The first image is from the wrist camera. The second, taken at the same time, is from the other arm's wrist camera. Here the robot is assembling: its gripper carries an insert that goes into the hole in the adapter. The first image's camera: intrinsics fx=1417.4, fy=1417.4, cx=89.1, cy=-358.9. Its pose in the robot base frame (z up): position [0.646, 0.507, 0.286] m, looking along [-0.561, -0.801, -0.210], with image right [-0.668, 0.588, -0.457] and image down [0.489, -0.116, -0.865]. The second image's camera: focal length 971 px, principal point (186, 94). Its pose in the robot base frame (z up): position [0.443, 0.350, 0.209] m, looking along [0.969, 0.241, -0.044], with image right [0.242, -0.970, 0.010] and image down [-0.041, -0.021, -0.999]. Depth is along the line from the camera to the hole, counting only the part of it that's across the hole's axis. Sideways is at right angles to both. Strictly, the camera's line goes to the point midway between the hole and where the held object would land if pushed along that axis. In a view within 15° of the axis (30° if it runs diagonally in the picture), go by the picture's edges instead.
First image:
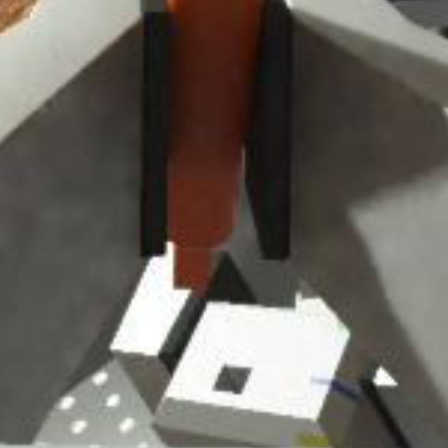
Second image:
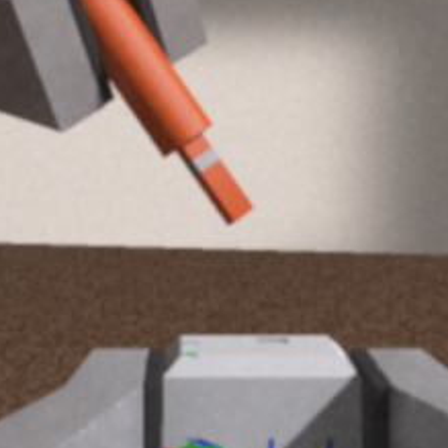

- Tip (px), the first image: (189, 277)
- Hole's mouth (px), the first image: (232, 379)
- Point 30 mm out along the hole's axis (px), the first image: (110, 198)
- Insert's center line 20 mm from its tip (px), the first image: (197, 180)
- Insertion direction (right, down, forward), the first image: [0.49, 0.83, 0.28]
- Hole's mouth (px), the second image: (272, 340)
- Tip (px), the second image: (241, 217)
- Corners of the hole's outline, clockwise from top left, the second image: (256, 337), (286, 337), (288, 343), (257, 343)
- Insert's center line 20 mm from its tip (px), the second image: (164, 107)
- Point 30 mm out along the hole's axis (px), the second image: (271, 136)
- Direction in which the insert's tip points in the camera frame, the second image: [0.57, 0.82, -0.07]
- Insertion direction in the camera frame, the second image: [0.00, 1.00, -0.04]
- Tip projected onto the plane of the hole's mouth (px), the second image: (241, 339)
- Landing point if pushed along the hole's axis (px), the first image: (261, 386)
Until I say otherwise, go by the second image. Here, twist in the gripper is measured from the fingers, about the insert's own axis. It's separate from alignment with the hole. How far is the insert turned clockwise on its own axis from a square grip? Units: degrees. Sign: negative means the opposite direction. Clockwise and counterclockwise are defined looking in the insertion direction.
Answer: 0
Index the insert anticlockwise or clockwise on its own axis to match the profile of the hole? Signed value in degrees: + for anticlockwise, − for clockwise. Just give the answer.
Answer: -26
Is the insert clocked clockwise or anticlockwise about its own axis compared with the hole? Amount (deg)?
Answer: 26° anticlockwise
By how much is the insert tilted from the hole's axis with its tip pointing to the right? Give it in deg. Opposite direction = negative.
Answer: 35
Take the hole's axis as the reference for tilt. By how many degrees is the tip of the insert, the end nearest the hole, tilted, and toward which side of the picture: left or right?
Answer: 35° to the right
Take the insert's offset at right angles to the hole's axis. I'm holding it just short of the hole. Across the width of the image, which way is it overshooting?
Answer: To the left.
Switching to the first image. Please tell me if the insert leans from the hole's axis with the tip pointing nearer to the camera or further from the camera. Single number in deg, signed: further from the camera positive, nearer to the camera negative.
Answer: 31
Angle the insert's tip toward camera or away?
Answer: toward
